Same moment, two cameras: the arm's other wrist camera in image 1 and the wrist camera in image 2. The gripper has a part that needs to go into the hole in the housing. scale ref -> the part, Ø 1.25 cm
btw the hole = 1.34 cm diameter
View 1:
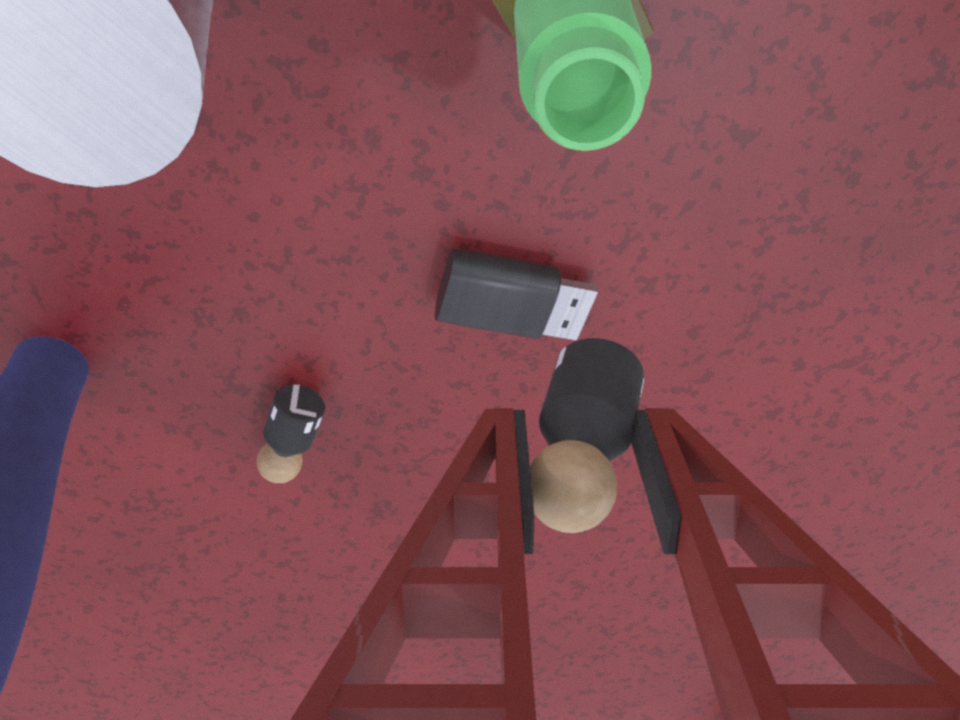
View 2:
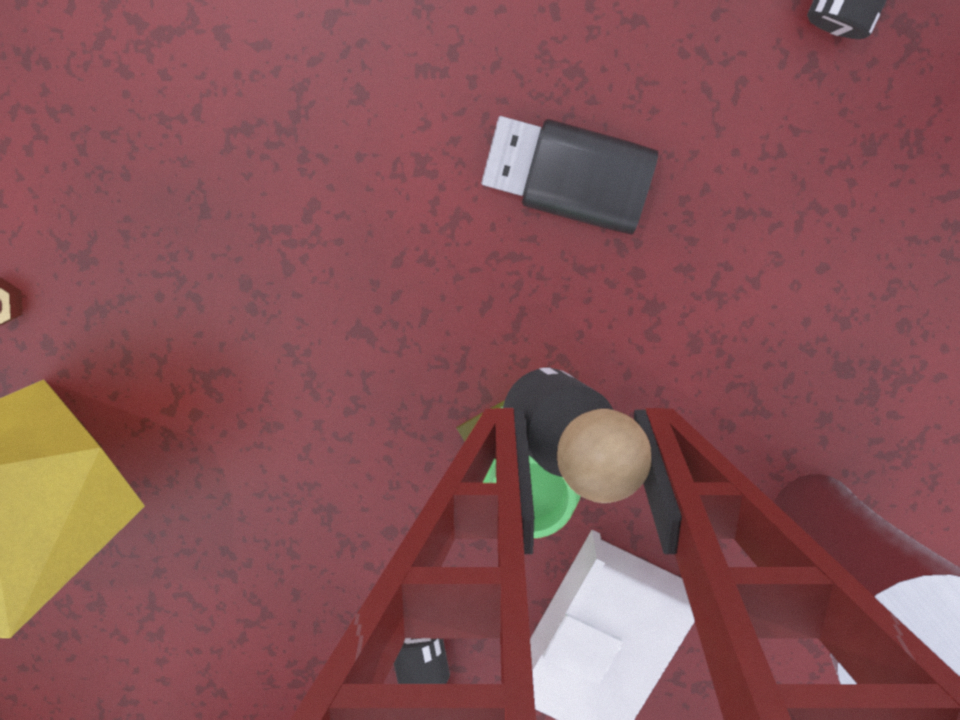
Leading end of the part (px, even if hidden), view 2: [542, 409]

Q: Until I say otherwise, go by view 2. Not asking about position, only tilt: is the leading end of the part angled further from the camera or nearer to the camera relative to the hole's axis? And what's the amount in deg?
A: 5° nearer
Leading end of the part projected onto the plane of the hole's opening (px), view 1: [581, 241]

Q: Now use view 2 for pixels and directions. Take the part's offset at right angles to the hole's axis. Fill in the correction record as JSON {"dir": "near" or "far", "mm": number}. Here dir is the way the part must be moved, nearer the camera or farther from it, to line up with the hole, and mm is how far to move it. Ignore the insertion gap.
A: {"dir": "far", "mm": 25}

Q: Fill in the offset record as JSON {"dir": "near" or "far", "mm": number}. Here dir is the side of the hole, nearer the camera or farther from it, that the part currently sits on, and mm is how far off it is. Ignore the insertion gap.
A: {"dir": "near", "mm": 25}
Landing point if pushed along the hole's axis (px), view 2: [530, 367]
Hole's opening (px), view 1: [589, 102]
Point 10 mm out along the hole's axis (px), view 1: [596, 135]
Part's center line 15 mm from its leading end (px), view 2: [582, 439]
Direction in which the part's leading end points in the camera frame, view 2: [-0.27, -0.20, 0.94]
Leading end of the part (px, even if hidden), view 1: [600, 369]
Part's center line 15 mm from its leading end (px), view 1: [580, 446]
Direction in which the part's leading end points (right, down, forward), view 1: [0.27, -0.65, 0.71]
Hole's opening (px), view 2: [532, 497]
